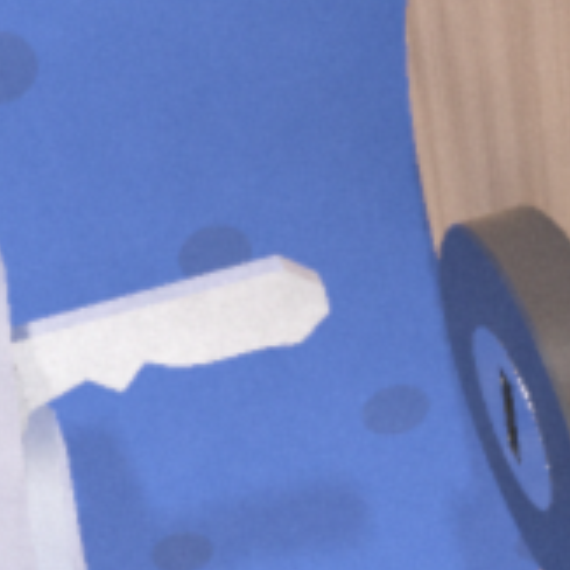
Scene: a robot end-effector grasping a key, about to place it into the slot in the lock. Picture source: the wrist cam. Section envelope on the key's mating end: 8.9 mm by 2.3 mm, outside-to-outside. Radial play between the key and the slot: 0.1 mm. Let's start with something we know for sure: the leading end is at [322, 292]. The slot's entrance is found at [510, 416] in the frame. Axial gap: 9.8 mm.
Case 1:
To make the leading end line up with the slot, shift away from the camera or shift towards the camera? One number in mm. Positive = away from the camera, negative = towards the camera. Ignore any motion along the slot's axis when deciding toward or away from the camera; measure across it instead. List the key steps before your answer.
Leading end at [322, 292], slot at [510, 416]
Gap along the axis ≈ 9.8 mm
Pushed straight in, it lands at [433, 261]
Its miss has a component of 22.9 px away from the camera
Scale that way ≈ 2.54 px/mm
Offset = 22.9 / 2.54 = 9.0 mm
Answer: -9.0
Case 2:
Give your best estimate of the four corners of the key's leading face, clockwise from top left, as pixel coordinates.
[317, 273], [324, 288], [328, 311], [321, 296]
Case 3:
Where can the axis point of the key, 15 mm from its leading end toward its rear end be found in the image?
[158, 335]
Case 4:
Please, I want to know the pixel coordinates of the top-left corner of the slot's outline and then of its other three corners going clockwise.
[499, 364], [512, 385], [522, 467], [509, 445]
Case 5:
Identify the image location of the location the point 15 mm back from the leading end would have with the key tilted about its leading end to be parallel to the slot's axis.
[159, 336]
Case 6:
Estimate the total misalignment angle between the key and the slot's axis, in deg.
1
